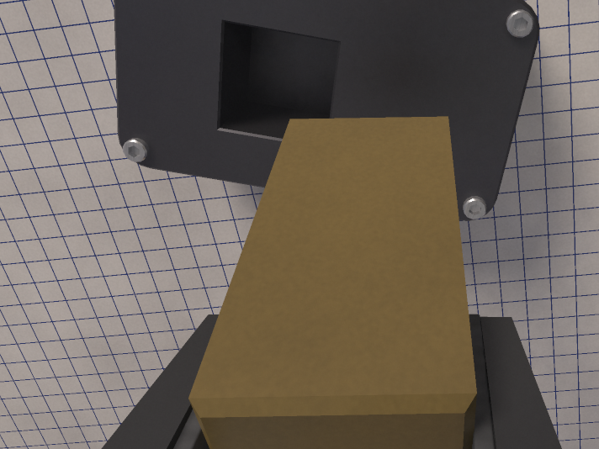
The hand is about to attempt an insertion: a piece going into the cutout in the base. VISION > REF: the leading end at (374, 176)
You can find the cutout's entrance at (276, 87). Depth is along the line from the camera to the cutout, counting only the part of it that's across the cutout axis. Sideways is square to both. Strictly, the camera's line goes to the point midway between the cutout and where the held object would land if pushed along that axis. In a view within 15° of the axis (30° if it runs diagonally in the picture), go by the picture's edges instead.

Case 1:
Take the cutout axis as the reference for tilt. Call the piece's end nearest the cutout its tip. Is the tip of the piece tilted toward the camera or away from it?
toward
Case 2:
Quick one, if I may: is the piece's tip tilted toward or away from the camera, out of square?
Toward
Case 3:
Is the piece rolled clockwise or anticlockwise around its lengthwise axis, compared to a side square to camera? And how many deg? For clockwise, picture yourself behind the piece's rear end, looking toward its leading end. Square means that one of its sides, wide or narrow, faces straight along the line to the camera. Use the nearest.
Anticlockwise, 8°
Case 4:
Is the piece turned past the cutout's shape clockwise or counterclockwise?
counterclockwise
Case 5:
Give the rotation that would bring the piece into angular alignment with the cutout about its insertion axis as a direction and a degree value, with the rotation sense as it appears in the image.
clockwise 11 deg
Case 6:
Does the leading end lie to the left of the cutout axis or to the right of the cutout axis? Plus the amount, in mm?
Right, 27 mm
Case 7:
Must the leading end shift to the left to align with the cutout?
Yes
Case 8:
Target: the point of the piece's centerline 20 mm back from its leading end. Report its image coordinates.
(366, 254)
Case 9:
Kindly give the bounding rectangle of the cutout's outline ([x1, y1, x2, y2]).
[219, 22, 338, 147]
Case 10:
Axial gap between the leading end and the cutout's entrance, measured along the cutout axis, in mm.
37 mm
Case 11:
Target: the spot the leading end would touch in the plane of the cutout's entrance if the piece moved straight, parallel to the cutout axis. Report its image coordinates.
(389, 111)
